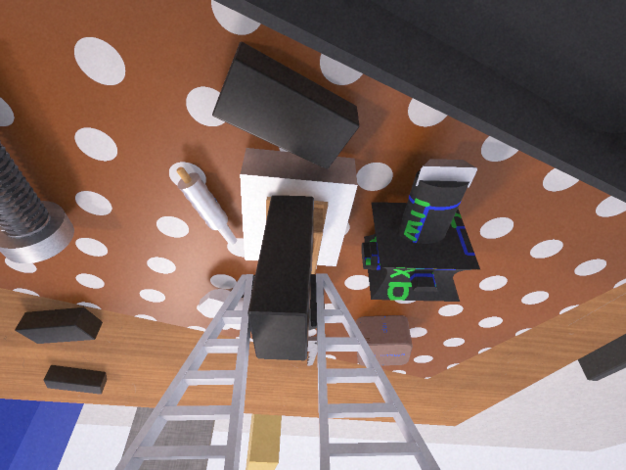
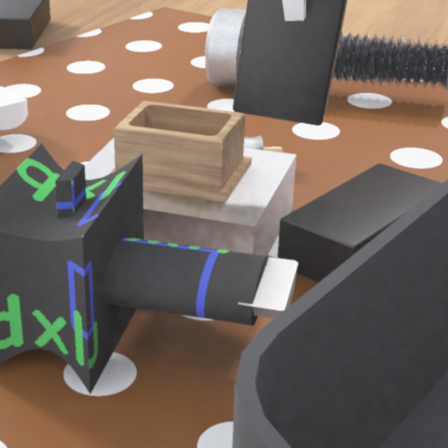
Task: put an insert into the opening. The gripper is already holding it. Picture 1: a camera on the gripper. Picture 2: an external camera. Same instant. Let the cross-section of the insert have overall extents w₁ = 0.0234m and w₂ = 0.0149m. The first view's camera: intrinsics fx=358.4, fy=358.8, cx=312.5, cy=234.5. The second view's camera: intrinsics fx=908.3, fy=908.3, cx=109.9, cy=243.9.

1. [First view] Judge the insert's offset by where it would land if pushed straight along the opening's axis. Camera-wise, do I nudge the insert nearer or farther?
farther
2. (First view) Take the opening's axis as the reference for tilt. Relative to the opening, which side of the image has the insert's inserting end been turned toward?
Right
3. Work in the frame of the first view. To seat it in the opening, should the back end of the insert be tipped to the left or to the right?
right
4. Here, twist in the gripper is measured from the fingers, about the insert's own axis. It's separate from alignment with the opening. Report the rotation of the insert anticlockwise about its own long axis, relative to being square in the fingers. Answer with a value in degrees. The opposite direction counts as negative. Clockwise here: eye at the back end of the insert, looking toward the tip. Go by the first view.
0
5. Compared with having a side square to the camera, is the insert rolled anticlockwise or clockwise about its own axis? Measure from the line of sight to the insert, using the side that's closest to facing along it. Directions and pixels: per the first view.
anticlockwise
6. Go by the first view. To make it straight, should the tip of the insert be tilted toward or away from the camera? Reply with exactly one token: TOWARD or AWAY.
TOWARD
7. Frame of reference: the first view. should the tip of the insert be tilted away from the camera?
no
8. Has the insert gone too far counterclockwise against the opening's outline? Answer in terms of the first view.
Yes
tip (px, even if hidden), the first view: [293, 220]
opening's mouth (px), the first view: [293, 254]
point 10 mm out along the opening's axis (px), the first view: [291, 273]
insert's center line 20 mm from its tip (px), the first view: [288, 260]
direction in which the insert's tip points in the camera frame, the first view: [0.04, -0.68, 0.73]
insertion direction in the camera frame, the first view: [0.01, -0.75, 0.66]
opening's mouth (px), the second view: [180, 119]
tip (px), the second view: [279, 110]
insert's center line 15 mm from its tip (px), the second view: [288, 55]
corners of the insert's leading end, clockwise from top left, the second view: [242, 95], [324, 108], [319, 126], [233, 111]
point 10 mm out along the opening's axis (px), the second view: [180, 85]
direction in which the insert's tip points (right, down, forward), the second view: [-0.07, 0.87, 0.49]
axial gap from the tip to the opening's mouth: 5.6 mm
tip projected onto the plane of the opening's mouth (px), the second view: [278, 129]
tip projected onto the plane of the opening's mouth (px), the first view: [294, 209]
